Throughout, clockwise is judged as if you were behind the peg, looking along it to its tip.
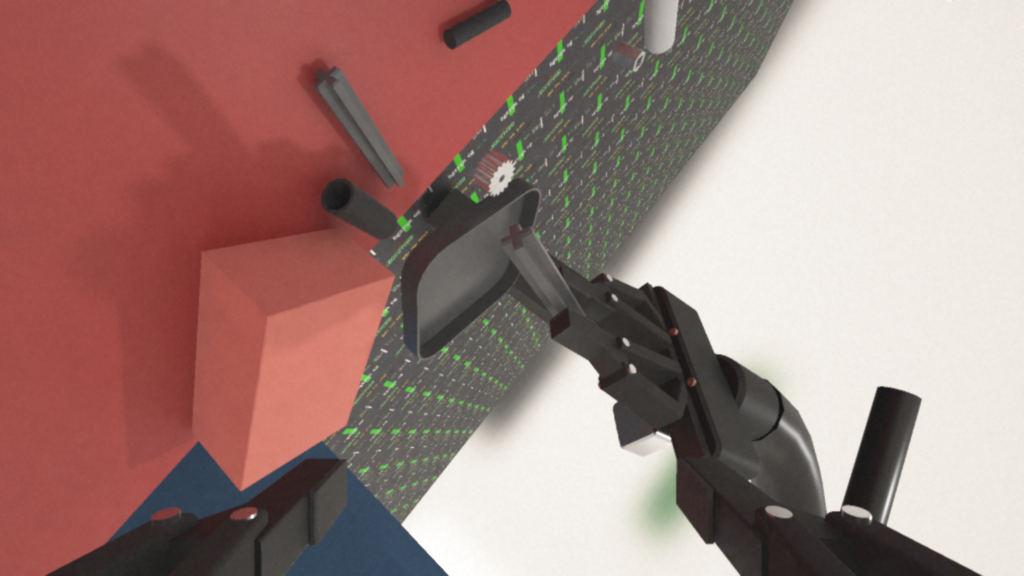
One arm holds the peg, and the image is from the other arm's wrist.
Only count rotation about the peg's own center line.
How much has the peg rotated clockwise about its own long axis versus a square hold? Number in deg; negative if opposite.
4
